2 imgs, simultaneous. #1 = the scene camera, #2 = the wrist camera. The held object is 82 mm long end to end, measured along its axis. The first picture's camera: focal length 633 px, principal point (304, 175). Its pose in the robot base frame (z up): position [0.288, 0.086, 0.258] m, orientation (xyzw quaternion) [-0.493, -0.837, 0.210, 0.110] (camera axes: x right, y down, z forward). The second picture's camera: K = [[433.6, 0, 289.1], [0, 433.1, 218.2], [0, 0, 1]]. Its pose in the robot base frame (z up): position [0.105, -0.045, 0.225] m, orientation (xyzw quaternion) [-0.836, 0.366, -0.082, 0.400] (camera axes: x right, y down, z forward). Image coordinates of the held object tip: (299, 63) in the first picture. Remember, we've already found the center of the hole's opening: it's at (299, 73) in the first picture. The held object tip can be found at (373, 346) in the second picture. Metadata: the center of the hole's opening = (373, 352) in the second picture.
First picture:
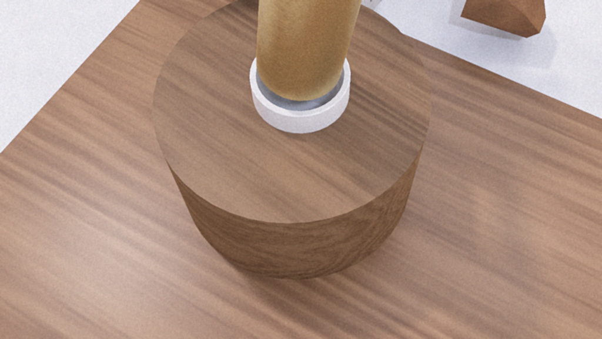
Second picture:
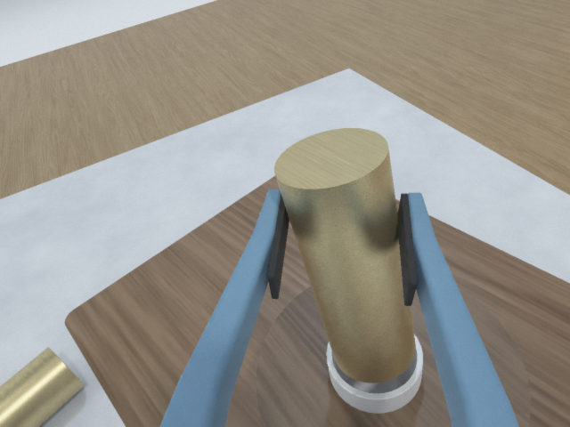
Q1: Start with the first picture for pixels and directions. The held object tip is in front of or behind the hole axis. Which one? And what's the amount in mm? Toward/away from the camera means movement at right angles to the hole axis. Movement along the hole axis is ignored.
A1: 0 mm
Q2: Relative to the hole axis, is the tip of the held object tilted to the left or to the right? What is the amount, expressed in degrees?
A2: Left, 7 degrees
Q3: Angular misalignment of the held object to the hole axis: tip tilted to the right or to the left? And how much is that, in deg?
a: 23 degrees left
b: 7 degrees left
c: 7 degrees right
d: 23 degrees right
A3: b
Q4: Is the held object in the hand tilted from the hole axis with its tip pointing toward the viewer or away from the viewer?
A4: Away
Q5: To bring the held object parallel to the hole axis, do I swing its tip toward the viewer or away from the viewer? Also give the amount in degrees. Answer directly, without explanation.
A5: Toward, 4 degrees
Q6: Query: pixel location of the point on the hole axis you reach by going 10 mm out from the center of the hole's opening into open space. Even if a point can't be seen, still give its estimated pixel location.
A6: (299, 56)
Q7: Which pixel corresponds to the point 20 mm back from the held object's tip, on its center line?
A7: (305, 28)
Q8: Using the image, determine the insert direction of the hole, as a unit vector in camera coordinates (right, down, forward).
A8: [0.02, 0.46, 0.89]
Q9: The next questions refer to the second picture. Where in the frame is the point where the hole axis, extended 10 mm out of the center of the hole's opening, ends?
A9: (373, 338)
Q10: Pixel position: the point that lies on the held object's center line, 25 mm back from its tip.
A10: (363, 301)
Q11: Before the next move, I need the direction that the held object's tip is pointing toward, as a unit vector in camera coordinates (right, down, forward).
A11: [0.25, 0.78, 0.57]
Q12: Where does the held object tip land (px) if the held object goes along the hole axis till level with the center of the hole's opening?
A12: (373, 353)
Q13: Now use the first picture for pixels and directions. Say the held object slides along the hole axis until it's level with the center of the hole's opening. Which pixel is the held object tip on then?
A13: (299, 72)
